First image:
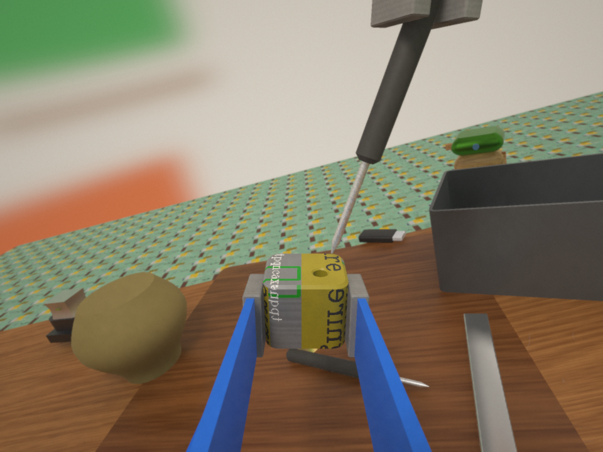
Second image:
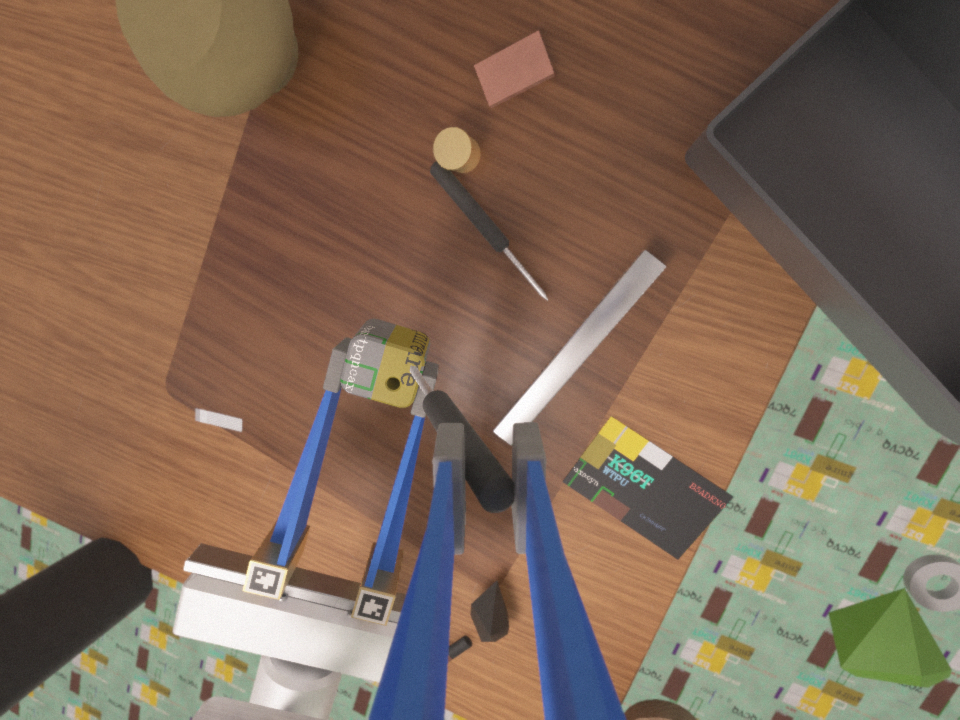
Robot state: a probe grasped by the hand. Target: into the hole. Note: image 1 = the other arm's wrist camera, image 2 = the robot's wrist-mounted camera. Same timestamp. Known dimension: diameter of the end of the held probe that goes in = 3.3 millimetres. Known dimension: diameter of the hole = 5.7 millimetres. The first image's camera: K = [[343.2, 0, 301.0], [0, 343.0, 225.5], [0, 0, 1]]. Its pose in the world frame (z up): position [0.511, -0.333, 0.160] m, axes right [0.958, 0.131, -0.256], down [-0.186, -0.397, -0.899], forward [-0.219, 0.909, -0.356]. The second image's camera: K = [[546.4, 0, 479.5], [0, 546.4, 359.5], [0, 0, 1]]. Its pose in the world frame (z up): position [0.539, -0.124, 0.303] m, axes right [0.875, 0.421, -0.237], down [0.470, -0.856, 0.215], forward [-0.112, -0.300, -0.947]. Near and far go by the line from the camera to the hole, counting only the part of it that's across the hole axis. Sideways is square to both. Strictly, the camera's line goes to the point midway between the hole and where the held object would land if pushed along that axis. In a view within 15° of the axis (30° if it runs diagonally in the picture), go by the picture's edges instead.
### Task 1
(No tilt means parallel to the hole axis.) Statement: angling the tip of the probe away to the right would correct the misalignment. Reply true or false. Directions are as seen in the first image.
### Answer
true
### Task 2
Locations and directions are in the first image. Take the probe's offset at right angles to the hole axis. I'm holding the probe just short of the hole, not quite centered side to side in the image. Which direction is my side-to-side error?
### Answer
Rightward.
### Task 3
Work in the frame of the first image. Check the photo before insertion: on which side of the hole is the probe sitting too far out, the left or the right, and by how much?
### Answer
The right, 4.2 mm
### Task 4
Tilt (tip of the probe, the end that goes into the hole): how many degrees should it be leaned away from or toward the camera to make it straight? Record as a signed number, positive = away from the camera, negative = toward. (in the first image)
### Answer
7°
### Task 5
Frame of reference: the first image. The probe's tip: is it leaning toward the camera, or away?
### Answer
toward
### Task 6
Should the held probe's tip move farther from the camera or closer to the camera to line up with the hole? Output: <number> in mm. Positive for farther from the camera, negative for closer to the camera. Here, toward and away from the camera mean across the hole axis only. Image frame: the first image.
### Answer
-11.4
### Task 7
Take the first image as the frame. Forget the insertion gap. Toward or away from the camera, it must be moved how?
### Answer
Toward the camera
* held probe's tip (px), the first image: [331, 253]
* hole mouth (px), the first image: [320, 272]
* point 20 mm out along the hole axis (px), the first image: [321, 224]
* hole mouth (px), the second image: [393, 384]
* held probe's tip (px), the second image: [411, 366]
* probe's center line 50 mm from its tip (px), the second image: [442, 413]
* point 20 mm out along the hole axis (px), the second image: [385, 402]
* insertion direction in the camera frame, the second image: [0.00, -0.32, 0.95]
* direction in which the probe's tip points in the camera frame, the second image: [-0.32, -0.30, 0.90]
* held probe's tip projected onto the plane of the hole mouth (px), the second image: [411, 364]
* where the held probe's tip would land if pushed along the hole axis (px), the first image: [331, 258]
